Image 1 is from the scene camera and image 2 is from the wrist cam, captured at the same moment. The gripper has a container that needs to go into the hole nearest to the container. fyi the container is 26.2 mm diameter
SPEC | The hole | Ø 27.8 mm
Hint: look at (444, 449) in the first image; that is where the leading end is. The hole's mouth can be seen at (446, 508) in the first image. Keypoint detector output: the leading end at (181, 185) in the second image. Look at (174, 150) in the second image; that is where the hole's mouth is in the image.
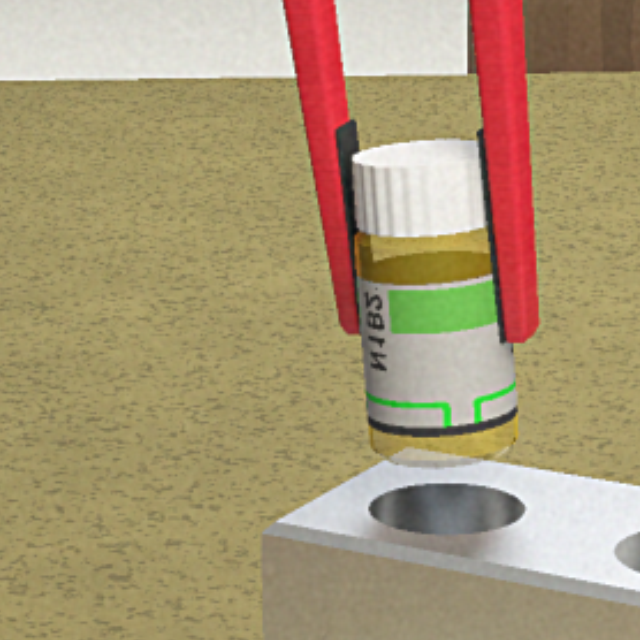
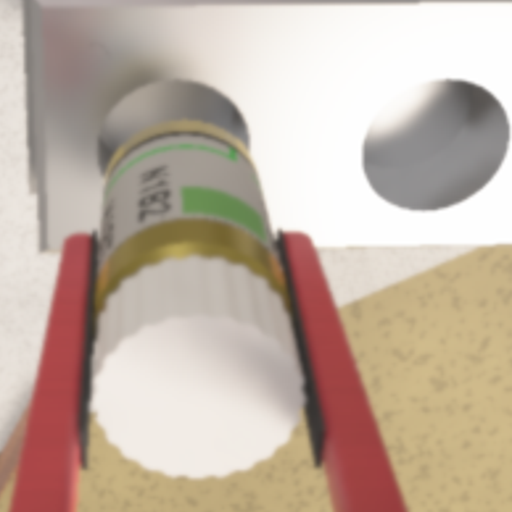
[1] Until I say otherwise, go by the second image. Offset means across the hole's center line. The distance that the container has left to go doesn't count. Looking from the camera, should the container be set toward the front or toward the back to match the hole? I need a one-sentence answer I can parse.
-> It should be set toward the front.
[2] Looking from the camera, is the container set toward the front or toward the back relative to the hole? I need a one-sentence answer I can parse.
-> It is set toward the back.
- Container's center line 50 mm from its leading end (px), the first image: (425, 170)
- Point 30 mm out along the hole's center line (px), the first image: (446, 345)
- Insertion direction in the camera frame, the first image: [0.03, 0.96, 0.27]
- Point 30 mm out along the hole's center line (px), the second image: (194, 239)
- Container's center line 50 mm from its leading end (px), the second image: (197, 382)
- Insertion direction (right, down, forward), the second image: [-0.05, -0.43, 0.90]
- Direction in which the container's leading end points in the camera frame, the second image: [0.03, -0.43, 0.90]
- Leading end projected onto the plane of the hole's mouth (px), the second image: (174, 155)
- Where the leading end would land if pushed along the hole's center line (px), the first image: (445, 509)
